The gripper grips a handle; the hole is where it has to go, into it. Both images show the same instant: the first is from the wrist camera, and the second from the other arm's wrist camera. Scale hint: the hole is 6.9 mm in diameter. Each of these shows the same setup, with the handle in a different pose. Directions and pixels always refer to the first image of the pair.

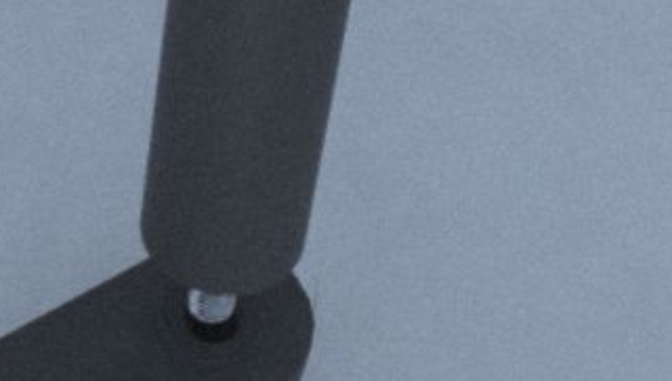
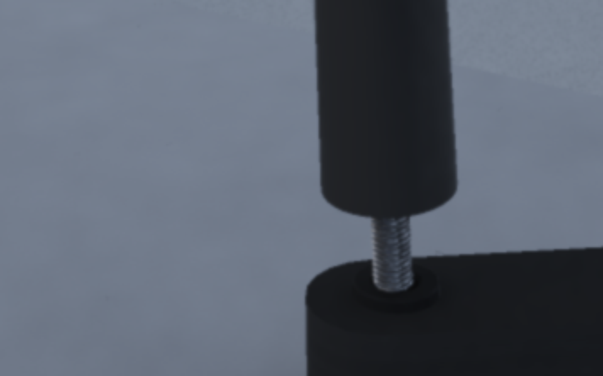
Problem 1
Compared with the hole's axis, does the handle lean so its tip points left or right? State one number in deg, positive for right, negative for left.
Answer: 1

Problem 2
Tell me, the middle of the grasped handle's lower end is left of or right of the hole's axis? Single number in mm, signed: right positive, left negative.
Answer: -1

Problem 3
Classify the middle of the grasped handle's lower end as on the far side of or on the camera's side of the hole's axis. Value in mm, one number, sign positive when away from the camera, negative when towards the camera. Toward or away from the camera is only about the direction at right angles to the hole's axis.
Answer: 2

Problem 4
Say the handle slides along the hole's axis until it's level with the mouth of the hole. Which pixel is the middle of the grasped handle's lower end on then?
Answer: (210, 306)

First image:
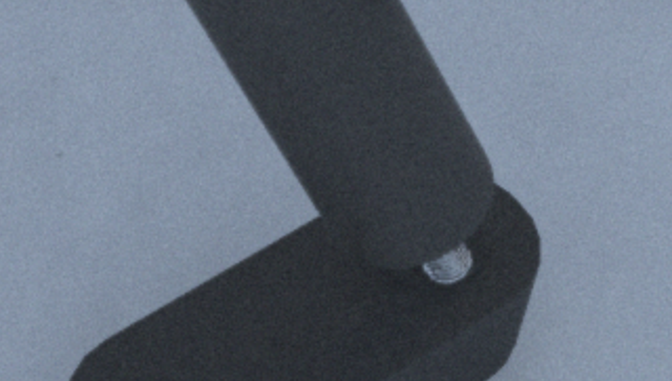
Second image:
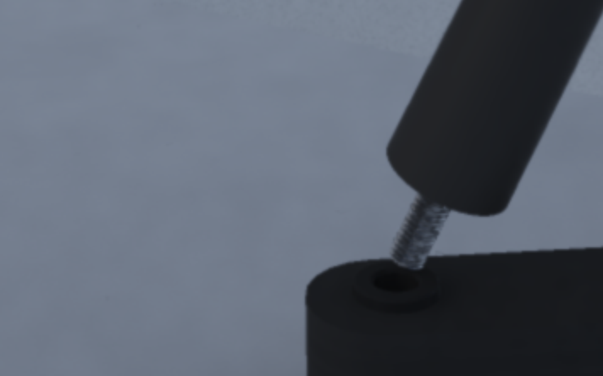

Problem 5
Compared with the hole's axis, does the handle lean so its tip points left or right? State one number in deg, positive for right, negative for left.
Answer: 22

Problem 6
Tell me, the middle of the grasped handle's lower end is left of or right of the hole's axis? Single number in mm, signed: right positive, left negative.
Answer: 2

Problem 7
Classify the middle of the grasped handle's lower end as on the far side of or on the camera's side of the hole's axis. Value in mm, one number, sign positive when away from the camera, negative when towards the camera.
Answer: -5

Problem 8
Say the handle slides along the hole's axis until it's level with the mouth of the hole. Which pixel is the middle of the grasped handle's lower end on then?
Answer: (447, 269)

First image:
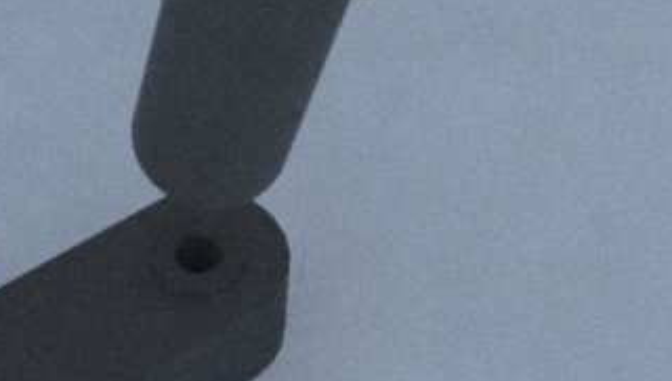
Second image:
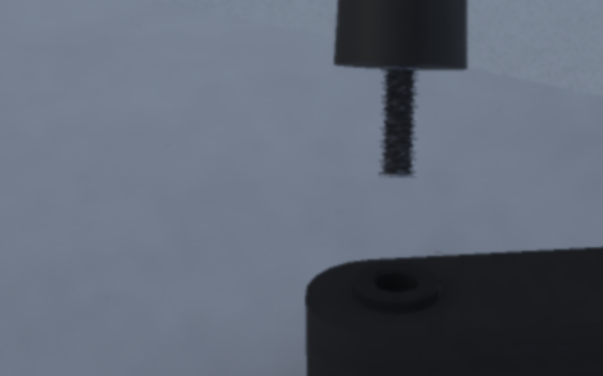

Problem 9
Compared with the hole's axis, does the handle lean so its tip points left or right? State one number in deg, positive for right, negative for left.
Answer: -7

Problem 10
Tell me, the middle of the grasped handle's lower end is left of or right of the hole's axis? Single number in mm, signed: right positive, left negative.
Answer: 0

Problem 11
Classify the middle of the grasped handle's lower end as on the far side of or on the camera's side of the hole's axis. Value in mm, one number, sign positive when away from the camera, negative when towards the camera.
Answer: 0

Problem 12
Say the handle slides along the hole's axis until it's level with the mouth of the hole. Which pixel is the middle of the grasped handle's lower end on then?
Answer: (196, 252)

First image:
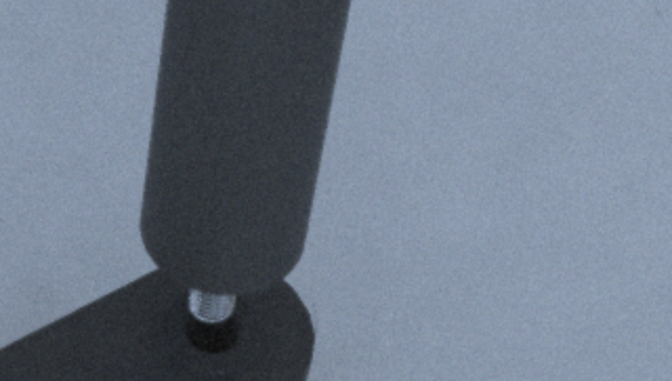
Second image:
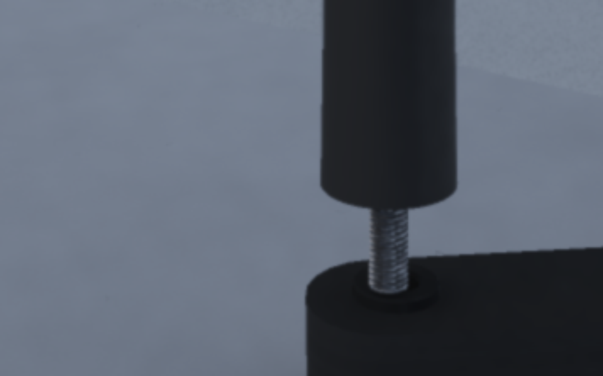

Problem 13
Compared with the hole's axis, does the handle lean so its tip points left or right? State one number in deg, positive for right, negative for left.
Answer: 0

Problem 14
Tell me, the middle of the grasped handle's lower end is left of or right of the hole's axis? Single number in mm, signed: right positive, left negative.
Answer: -1

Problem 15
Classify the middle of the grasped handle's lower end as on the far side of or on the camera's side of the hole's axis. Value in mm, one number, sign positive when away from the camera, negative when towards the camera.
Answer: 3

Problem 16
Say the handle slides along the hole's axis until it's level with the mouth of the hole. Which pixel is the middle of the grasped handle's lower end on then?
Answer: (210, 307)

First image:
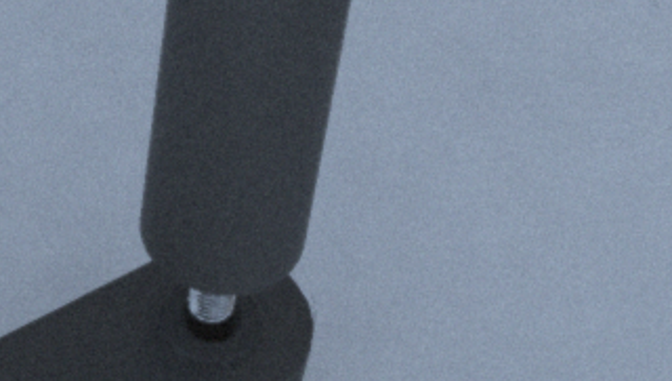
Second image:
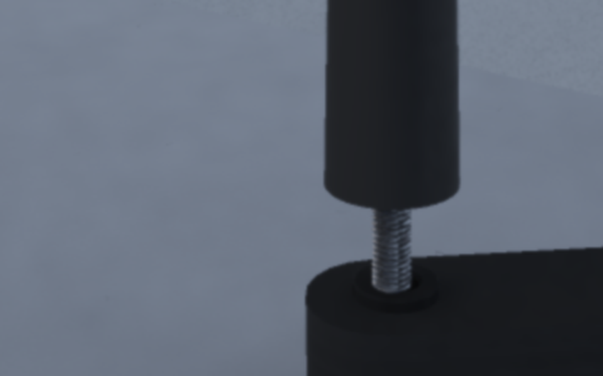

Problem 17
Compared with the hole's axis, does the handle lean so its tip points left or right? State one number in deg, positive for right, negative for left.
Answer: 0

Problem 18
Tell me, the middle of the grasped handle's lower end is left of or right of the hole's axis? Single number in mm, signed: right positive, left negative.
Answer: 0

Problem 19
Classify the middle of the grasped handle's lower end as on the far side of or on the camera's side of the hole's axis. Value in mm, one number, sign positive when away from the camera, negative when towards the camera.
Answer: 2

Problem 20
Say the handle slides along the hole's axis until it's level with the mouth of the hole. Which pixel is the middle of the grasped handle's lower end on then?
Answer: (210, 305)

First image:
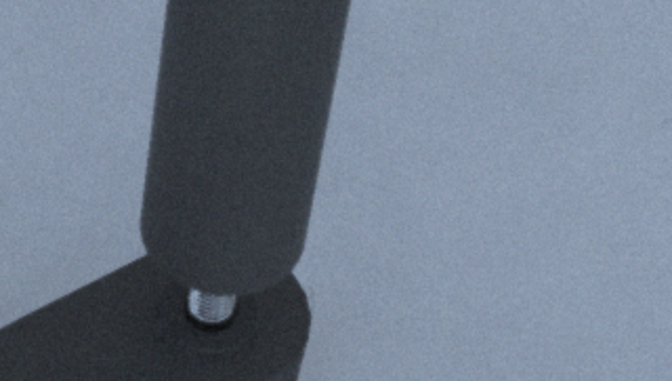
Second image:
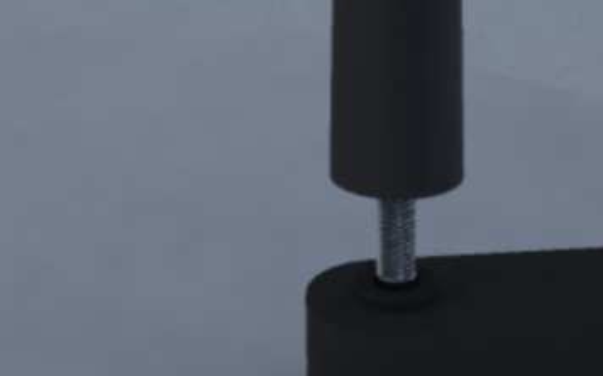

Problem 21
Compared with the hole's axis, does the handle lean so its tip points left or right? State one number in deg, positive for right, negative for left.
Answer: 0

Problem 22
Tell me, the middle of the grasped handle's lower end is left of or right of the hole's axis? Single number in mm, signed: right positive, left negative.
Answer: 0

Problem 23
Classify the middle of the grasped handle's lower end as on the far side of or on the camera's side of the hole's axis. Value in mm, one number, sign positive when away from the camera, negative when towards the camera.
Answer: 0

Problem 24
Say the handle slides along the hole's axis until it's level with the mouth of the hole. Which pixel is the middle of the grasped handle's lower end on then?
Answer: (210, 308)
